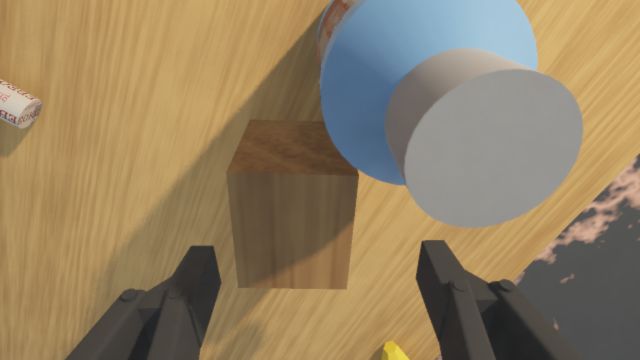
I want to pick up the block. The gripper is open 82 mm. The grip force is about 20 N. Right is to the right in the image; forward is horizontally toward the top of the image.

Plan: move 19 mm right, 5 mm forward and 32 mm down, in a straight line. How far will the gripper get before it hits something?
About 10 mm
